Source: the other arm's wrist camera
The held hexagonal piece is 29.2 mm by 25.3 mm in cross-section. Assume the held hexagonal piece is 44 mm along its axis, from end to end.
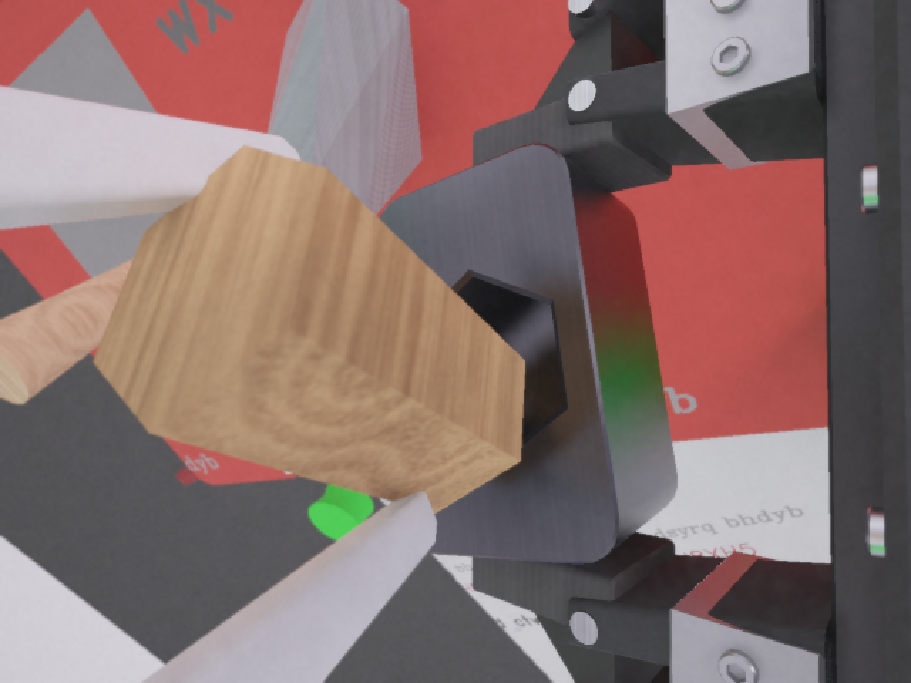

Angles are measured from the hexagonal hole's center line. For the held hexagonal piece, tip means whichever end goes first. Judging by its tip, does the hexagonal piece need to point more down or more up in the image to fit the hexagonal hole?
up

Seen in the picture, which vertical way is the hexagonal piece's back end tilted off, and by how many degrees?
Up, 20°

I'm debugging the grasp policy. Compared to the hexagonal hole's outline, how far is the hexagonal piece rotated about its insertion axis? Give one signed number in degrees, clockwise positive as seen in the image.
2°

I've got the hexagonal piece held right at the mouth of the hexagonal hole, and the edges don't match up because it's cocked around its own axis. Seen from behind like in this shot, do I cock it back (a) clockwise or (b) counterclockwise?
b

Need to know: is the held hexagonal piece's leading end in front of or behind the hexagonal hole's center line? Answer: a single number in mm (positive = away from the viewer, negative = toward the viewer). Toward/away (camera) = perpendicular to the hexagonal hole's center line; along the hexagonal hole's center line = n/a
3.5

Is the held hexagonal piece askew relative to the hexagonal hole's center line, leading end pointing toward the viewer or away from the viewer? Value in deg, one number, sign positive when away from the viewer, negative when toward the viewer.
6

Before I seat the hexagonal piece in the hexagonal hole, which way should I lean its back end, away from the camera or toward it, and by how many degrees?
Away from the camera, by 6 degrees.
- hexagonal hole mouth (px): (480, 366)
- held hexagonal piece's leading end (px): (445, 413)
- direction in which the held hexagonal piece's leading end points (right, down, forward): [0.48, 0.39, 0.79]
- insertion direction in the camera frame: [0.57, 0.05, 0.82]
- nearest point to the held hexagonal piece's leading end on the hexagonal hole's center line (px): (462, 366)
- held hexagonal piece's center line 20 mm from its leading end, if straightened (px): (348, 424)
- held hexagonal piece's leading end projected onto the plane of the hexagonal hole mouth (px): (464, 411)
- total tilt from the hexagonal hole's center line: 21 degrees
